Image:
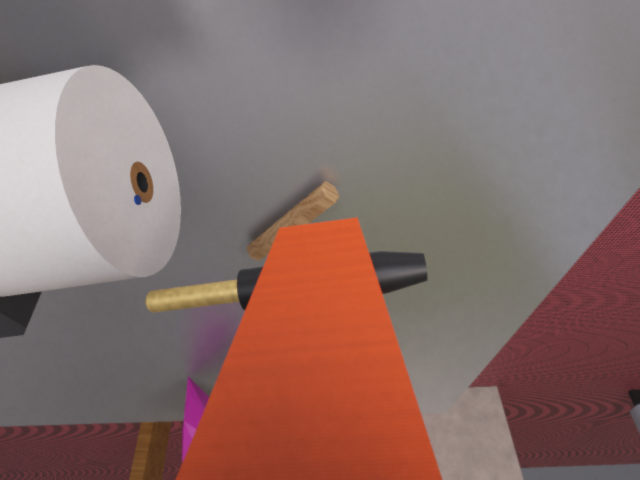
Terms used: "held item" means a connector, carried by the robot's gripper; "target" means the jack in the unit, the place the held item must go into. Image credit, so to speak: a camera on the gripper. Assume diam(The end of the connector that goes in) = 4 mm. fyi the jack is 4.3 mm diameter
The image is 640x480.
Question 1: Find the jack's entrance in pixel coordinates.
x=142, y=182
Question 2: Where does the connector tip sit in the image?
x=149, y=301
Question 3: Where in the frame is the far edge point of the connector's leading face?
x=153, y=300
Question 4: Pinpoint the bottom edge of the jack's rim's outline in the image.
x=144, y=192
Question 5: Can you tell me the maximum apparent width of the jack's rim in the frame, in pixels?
22 px
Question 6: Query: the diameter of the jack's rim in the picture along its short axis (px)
11 px
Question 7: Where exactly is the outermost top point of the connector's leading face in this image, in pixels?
x=148, y=294
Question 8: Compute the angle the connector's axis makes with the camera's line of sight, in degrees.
61 degrees
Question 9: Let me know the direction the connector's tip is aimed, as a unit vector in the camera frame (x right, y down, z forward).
[-0.98, 0.14, 0.12]
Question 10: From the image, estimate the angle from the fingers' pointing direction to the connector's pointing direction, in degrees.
92 degrees
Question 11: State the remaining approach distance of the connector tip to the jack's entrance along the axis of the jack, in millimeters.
2.6 mm
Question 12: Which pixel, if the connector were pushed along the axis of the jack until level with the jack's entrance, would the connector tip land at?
x=136, y=303
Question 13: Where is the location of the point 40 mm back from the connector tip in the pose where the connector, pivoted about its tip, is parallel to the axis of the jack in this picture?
x=366, y=273
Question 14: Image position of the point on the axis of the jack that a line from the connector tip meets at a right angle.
x=154, y=180
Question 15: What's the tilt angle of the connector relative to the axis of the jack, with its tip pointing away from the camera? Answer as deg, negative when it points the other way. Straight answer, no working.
0
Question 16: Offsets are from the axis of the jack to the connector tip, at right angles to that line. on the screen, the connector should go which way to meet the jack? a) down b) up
b
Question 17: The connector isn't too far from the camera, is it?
No, it isn't.
